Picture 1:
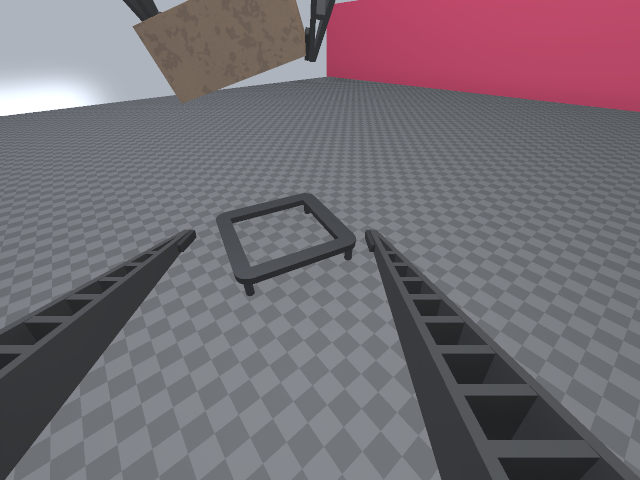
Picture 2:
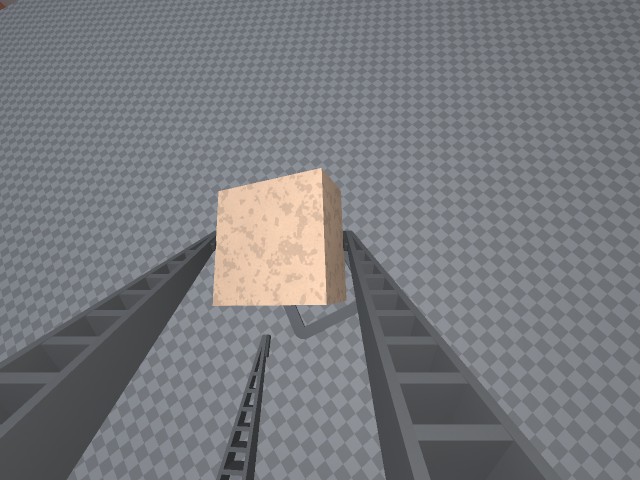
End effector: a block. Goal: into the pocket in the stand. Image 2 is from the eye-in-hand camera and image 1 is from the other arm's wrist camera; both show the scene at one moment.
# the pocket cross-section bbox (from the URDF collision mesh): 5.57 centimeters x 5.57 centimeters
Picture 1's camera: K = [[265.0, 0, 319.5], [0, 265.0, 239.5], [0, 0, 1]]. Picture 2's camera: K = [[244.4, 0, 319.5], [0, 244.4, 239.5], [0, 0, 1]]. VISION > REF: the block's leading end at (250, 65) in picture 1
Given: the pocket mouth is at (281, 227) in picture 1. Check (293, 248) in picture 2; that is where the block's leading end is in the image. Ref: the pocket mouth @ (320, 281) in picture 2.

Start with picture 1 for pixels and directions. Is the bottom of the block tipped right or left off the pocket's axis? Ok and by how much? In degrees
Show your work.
Bottom at (250, 65)
20 mm back along its center line: (228, 11)
If it were straight, that would be at (242, 8)
The difference has a component of 14.6 px left
At about 2.45 px/mm, that's 14.6 / 2.45 = 6.0 mm
Its top leans asin(6.0 / 20) = 17° that way, so its bottom points right
So: Right, 17°
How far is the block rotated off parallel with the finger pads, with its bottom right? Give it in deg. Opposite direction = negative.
+22
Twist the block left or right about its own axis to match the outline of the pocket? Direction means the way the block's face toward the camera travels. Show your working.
Across its bottom, its midline runs from (200, 85) to (305, 43)
Matched to the pocket, that would run from (198, 90) to (300, 41)
So it's rolled about 25° left
So: Right
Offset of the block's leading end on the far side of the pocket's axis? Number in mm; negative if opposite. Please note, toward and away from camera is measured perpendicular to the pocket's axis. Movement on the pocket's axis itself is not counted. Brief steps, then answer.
Bottom at (250, 65), pocket at (281, 227)
Gap along the axis ≈ 89.9 mm
Pushed straight in, it lands at (274, 225)
Its miss has a component of 3.6 px to the far side
Scale that way ≈ 0.83 px/mm
Offset = 3.6 / 0.83 = 4.3 mm
So: +4.3
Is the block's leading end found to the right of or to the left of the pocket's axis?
Left
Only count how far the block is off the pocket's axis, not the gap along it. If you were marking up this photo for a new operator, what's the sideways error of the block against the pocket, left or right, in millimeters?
Left, 3.9 mm
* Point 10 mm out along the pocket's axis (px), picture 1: (279, 214)
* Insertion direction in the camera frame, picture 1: [0.02, 0.80, 0.61]
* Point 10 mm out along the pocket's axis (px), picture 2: (318, 279)
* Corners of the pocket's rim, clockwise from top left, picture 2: (278, 267), (334, 240), (364, 296), (304, 326)
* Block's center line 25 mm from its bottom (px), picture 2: (266, 240)
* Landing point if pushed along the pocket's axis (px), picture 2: (314, 277)
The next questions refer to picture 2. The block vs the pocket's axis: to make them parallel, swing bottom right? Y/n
No
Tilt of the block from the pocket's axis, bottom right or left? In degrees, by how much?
Right, 16°
